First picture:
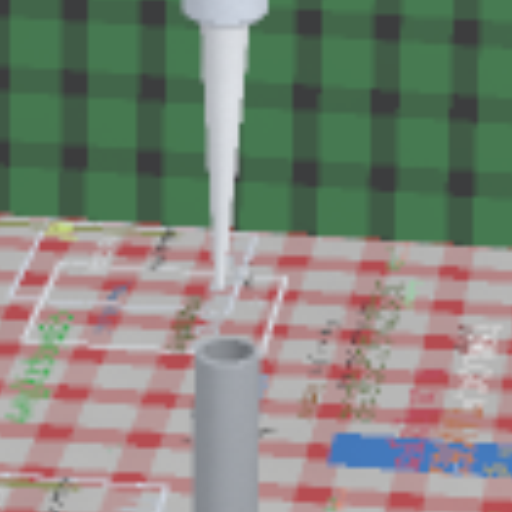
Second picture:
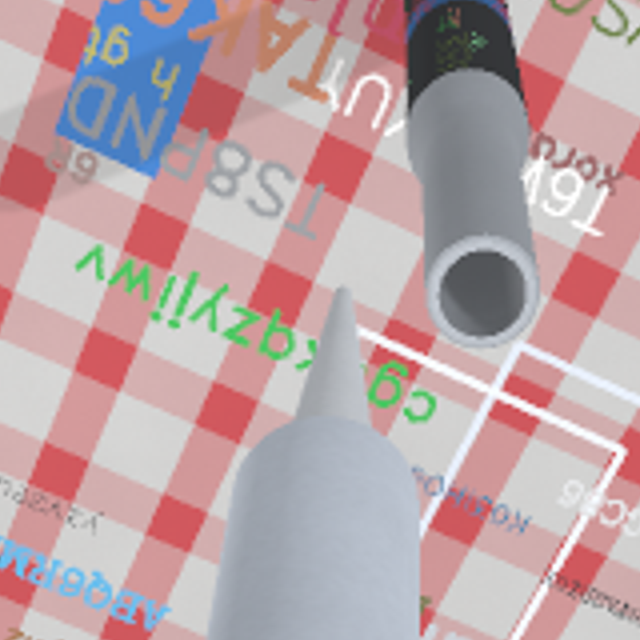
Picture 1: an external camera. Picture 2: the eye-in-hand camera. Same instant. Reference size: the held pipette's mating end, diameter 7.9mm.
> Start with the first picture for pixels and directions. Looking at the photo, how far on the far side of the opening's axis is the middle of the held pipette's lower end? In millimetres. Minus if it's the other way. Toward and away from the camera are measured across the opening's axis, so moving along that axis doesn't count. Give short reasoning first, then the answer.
The first picture: tip at [219, 285], opening at [228, 350]
The second picture: tip at [343, 295], opening at [482, 294]
Let g be the gap along the axis, d the offset away from the first picture's camera, and s the offset to the right in the first picture
s ≈ -1.6 mm
In the first picture it looks 10.0 mm out along the axis: 0.91 g + 0.42 d = 10.0
In the second picture it looks -12.1 mm across the axis (right is positive): 0.91 d - 0.42 s = -12.1
Solving: g = 17.5 mm, d = -14.0 mm
=> -14.0
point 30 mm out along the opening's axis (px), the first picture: [231, 177]
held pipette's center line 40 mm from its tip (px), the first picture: [224, 47]
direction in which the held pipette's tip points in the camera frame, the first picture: [-0.03, 0.98, 0.21]
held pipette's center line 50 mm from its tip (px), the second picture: [323, 528]
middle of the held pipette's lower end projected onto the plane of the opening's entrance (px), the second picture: [347, 235]
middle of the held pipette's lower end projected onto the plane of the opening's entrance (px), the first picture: [217, 387]
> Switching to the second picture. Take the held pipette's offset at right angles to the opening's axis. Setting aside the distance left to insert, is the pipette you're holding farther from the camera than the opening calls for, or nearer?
Nearer
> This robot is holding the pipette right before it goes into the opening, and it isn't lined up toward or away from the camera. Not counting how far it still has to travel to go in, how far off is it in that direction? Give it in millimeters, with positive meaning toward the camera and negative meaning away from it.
+6.1 mm
